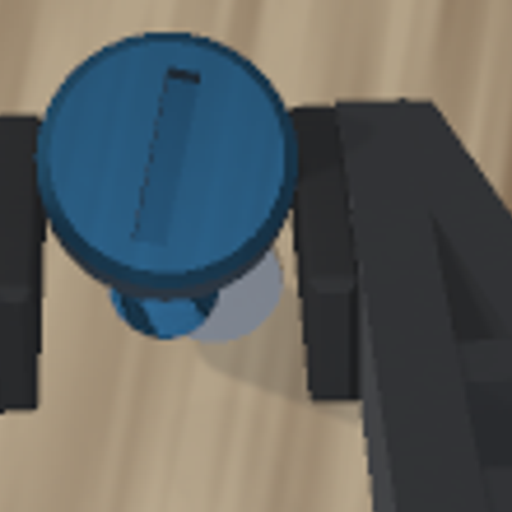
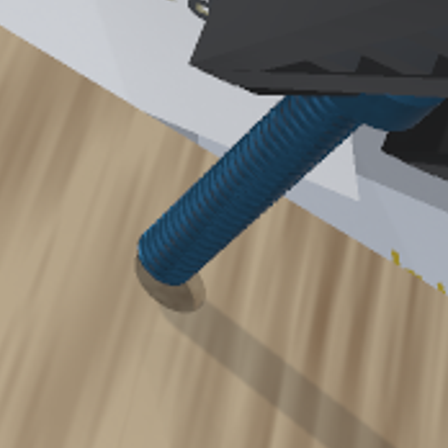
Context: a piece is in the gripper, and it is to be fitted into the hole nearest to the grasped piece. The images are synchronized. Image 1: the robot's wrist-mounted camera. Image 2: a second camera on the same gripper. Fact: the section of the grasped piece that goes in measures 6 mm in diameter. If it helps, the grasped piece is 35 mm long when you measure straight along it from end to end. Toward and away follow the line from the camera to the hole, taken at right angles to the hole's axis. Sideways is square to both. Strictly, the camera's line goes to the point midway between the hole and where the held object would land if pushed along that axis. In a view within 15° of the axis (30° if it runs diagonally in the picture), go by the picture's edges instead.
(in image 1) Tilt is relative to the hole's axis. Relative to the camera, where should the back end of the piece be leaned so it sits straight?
Away from the camera
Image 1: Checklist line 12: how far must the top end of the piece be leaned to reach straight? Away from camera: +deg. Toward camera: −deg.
8°
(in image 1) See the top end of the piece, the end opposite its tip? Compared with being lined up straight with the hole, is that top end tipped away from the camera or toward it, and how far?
Toward the camera, 8 degrees.
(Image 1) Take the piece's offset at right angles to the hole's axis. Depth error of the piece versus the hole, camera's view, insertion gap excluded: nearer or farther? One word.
nearer
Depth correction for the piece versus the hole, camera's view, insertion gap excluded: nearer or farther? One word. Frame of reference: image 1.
farther
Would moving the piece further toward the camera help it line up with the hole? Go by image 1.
No
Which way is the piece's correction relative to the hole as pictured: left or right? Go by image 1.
Right
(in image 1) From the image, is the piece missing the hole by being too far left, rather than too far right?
Yes
